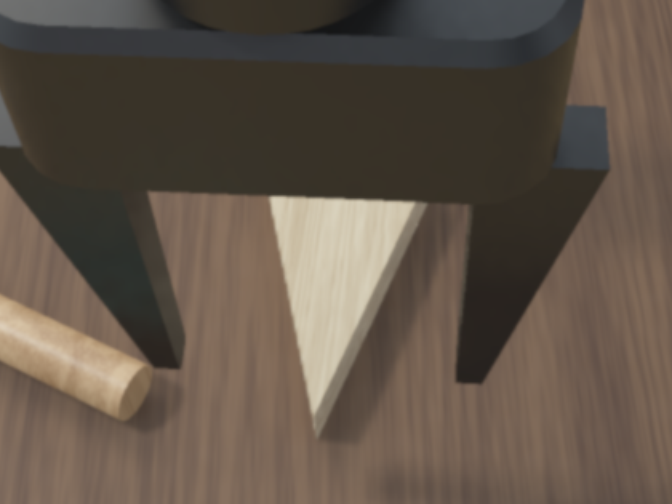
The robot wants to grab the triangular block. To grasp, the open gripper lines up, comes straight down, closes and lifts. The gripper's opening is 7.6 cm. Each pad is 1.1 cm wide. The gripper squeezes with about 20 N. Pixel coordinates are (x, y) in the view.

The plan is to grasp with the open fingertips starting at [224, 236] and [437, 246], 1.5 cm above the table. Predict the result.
It's held firmly, and lifts cleanly.
